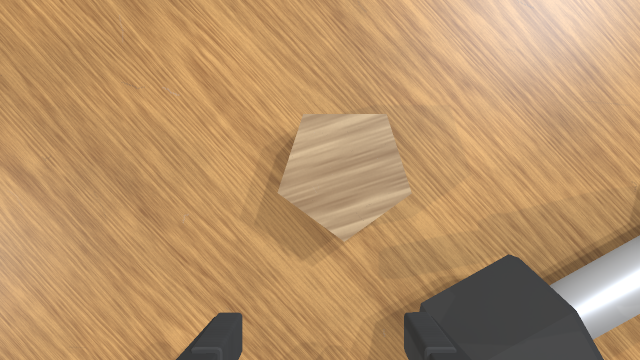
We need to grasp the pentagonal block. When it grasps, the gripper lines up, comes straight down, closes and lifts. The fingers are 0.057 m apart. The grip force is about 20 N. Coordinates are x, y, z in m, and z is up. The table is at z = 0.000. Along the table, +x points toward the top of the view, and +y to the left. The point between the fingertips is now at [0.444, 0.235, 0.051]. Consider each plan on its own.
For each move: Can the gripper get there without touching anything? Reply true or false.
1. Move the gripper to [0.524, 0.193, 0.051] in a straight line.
true
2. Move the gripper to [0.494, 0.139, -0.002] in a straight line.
false
